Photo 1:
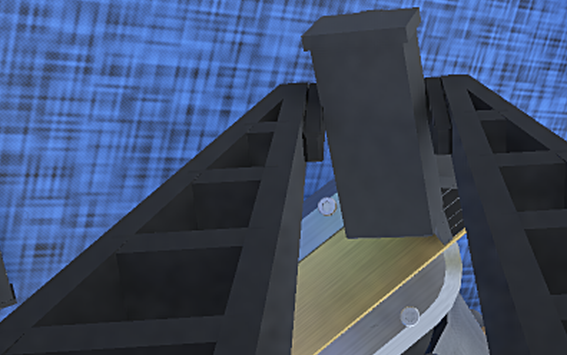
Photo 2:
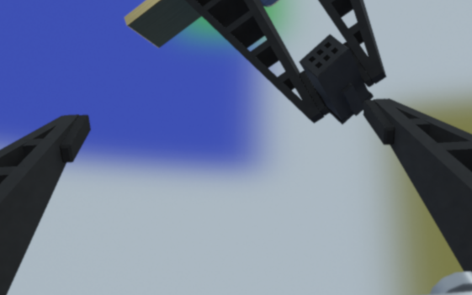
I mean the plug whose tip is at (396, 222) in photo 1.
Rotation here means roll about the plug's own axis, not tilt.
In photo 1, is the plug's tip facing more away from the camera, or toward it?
Away

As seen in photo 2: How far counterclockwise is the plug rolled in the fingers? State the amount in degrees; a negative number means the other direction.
14.6

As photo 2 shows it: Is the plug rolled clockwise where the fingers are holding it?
No
